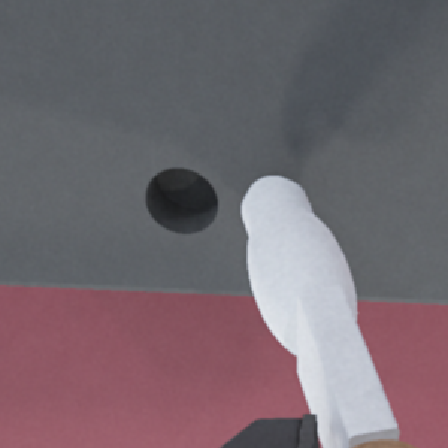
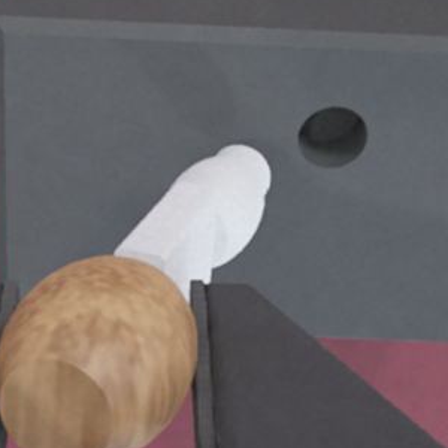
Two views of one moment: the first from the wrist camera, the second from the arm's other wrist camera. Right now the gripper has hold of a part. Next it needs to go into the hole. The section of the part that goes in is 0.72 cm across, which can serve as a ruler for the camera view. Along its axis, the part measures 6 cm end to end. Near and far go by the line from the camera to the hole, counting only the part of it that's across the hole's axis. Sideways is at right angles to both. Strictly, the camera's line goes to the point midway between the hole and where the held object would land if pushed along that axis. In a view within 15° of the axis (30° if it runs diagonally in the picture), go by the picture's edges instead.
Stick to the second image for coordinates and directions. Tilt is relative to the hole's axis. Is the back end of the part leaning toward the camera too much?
Yes
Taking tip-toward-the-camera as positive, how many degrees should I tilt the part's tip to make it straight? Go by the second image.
16 degrees
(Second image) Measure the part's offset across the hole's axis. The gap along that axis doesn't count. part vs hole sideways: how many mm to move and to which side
10.9 mm, right
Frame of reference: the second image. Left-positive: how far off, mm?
10.9 mm
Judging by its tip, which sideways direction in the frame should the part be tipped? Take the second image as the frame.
Left
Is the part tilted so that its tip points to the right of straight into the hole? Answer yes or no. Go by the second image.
yes
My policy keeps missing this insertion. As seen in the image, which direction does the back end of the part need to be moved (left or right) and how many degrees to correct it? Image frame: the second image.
Right, 14 degrees
